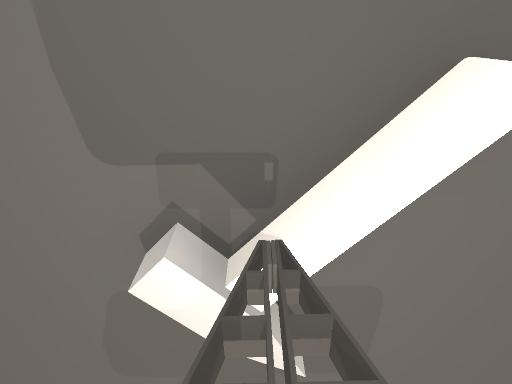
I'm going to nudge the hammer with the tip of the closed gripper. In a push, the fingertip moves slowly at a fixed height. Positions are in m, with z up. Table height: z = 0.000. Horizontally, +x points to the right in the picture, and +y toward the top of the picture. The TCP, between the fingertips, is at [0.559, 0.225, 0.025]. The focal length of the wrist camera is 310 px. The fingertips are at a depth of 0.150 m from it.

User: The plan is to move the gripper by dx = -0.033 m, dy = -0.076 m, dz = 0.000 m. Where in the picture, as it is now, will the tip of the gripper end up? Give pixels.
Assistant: [212, 356]

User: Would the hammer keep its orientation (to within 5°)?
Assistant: No.

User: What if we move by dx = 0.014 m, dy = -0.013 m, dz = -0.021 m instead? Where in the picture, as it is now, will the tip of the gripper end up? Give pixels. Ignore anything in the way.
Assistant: [293, 249]

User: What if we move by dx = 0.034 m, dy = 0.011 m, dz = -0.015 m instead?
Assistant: [335, 217]

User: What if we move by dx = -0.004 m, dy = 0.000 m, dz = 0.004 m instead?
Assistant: [262, 259]

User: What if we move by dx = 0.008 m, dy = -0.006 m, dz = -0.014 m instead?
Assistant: [284, 245]

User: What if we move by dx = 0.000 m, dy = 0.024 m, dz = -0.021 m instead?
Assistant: [269, 189]
